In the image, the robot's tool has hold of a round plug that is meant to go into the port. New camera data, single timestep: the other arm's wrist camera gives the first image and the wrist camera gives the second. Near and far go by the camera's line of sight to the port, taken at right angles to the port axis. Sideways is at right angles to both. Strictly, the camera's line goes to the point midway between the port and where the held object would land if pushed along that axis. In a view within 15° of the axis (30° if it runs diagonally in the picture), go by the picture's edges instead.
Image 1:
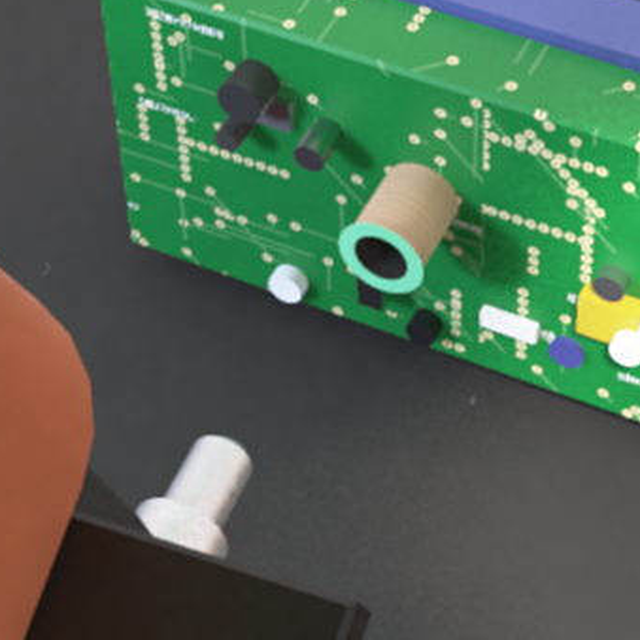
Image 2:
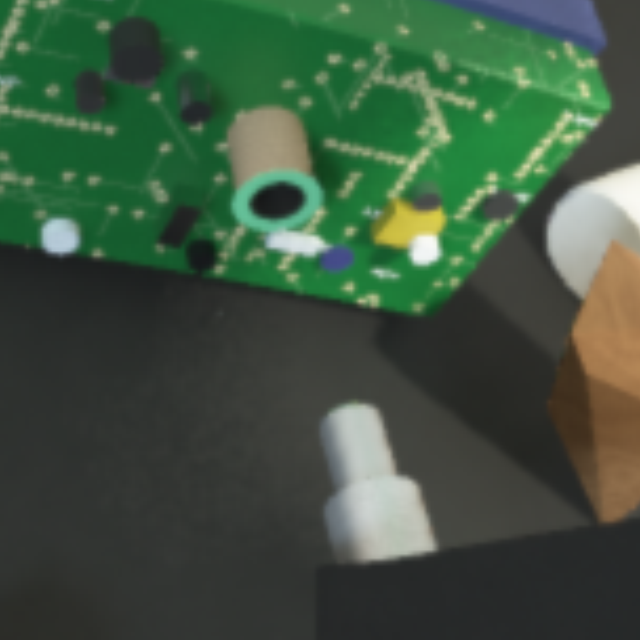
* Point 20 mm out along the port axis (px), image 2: (295, 299)
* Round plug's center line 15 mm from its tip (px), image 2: (373, 509)
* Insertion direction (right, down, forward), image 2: [-0.19, -0.89, 0.42]
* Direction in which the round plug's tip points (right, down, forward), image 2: [-0.25, -0.89, 0.38]
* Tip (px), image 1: (227, 450)
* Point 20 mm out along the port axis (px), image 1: (321, 350)
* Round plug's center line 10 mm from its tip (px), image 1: (195, 508)
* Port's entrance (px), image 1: (380, 258)
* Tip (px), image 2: (347, 415)
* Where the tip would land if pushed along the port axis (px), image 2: (298, 166)
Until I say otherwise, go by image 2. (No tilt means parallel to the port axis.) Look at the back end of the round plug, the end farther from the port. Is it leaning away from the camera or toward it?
Away
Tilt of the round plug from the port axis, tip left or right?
Left
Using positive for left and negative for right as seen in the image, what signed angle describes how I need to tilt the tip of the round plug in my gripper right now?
-4°
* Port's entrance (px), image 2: (277, 201)
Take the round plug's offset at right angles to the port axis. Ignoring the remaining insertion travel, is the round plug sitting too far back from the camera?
No.
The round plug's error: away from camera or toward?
Toward the camera.
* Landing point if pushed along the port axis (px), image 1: (378, 220)
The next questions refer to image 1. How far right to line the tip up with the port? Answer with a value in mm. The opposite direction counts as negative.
+3.4
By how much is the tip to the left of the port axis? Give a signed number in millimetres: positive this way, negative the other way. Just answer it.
+3.4
